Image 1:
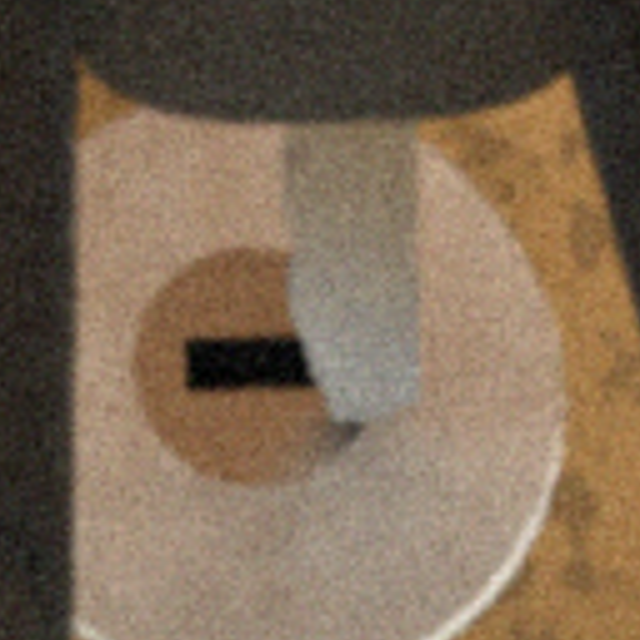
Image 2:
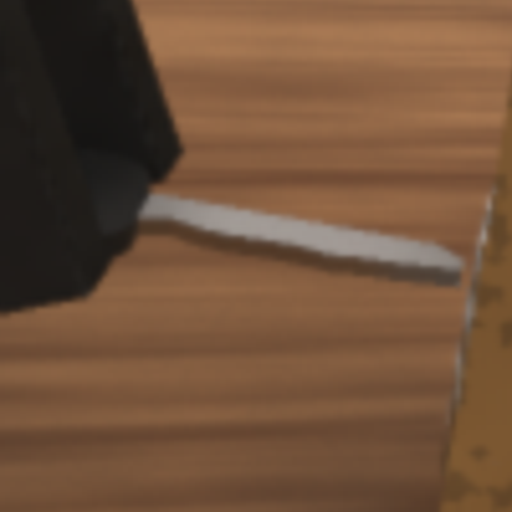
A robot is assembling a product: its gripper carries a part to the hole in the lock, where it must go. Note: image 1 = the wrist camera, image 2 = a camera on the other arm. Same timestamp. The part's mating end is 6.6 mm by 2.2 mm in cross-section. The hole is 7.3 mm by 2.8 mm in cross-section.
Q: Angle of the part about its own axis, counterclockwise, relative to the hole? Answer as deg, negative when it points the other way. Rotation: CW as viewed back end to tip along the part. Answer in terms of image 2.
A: -2
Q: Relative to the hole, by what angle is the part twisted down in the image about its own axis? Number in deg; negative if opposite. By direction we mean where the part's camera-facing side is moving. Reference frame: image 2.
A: 2
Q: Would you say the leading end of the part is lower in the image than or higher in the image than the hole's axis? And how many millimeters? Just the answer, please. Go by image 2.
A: Higher, 5 mm
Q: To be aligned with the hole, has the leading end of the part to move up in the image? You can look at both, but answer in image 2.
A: No
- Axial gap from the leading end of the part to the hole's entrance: 2 mm
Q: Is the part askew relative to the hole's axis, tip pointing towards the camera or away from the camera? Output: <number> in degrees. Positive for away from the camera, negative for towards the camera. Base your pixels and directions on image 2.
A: 1
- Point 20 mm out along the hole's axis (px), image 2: (280, 286)
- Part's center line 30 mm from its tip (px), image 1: (334, 130)
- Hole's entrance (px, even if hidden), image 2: (470, 323)
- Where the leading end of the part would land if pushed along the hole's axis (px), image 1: (353, 414)
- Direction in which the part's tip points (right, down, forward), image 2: [0.98, 0.17, -0.07]
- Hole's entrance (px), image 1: (254, 363)
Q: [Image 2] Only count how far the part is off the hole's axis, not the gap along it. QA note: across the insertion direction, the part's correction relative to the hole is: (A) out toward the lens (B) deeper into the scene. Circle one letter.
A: A
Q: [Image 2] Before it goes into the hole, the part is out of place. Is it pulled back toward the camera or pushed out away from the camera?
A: Pushed out
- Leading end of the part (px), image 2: (461, 274)
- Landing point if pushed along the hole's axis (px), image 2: (480, 278)
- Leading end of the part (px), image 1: (353, 399)
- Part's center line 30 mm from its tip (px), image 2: (179, 223)
